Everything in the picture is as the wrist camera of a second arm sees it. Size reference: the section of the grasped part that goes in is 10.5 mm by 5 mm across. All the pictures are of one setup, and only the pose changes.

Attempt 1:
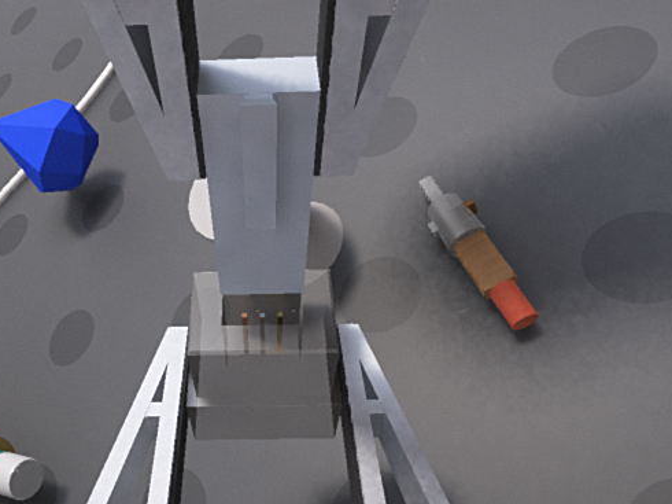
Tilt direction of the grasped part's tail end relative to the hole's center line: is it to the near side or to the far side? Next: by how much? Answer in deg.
0°
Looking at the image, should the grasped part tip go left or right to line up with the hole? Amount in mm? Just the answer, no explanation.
0.0 mm
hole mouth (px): (262, 308)
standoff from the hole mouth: 6.0 mm

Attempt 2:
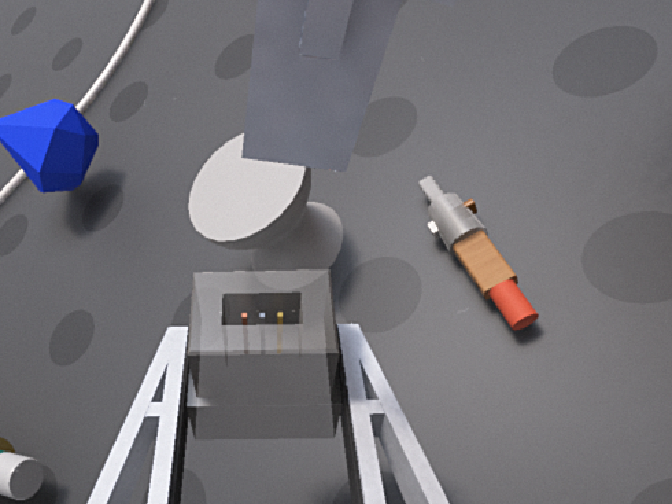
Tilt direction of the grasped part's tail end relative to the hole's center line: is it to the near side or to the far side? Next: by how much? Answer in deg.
near side, 5°
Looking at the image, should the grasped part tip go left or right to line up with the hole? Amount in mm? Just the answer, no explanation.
left, 3.6 mm
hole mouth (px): (262, 308)
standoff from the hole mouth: 24.8 mm

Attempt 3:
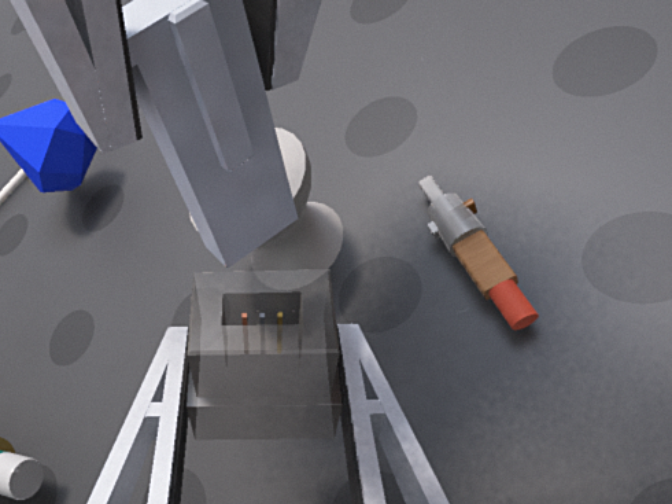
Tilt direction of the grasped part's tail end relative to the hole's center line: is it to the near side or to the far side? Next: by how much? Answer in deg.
0°
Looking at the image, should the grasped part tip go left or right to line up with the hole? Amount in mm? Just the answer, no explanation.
right, 1.0 mm
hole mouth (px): (262, 308)
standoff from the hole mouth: 12.7 mm

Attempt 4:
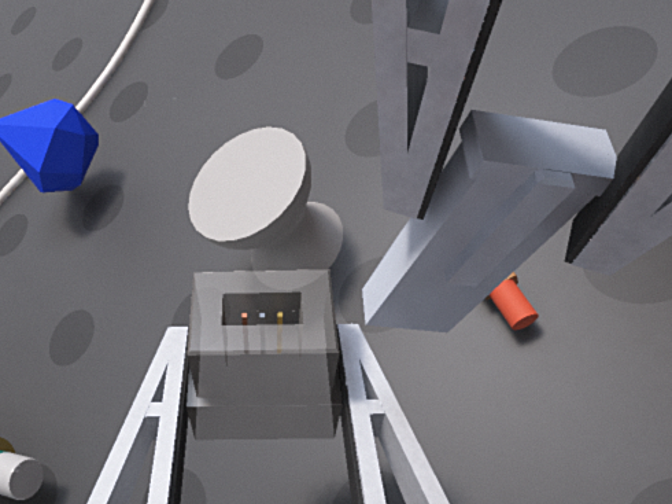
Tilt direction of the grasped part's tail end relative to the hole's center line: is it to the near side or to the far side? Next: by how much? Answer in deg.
near side, 6°
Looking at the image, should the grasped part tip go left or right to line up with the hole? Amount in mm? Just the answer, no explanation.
left, 18.2 mm
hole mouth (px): (262, 308)
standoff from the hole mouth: 5.2 mm

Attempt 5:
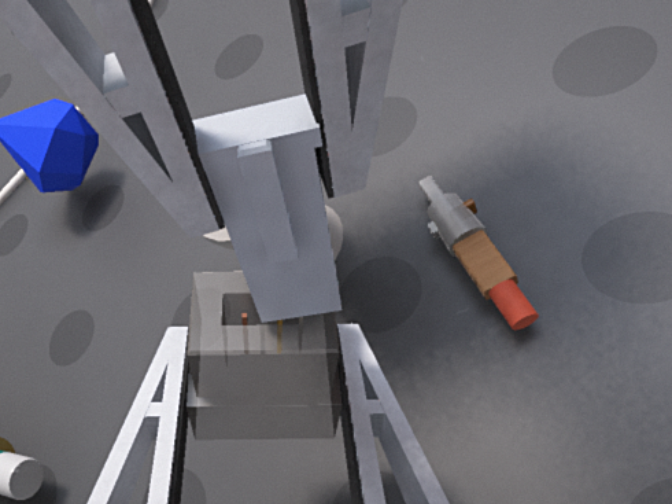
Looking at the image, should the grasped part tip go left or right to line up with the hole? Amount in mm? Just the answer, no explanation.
left, 5.1 mm
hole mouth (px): (262, 308)
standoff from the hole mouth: 2.5 mm

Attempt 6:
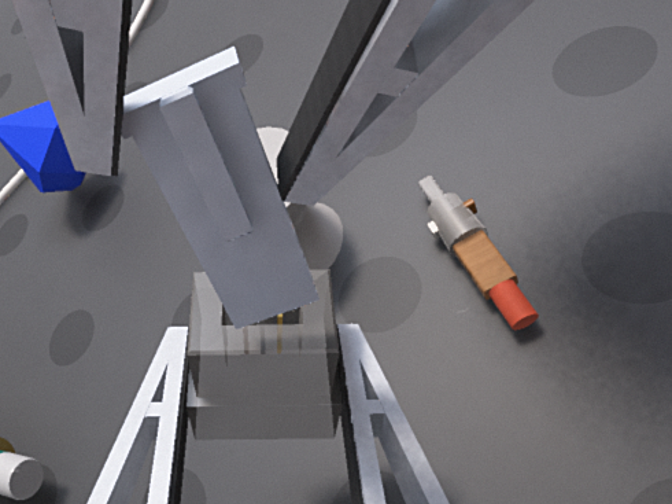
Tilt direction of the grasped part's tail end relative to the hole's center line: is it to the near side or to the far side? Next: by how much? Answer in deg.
far side, 12°
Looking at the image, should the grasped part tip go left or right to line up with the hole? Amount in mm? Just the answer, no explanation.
left, 1.7 mm
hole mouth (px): (262, 308)
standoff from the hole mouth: 7.4 mm

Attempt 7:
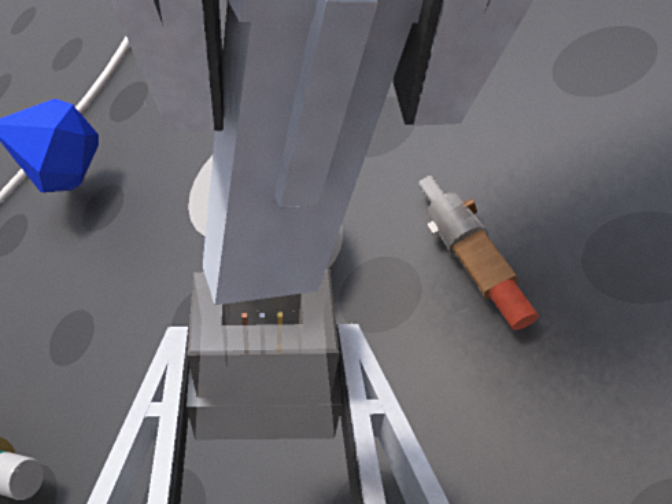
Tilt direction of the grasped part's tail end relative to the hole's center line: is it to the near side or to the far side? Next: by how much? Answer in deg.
far side, 2°
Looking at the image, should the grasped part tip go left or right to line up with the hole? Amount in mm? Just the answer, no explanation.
right, 0.2 mm
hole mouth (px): (262, 308)
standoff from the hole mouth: 18.6 mm

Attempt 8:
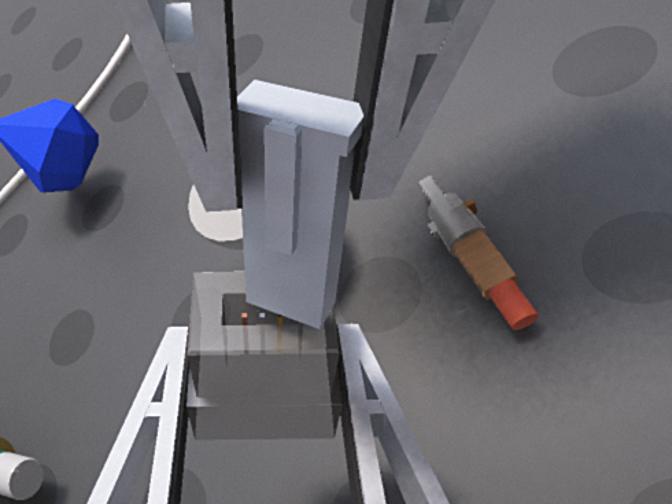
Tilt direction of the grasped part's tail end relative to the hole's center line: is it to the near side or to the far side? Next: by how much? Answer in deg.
far side, 3°
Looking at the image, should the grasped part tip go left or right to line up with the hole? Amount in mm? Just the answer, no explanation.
left, 3.8 mm
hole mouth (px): (262, 308)
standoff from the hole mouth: 2.9 mm
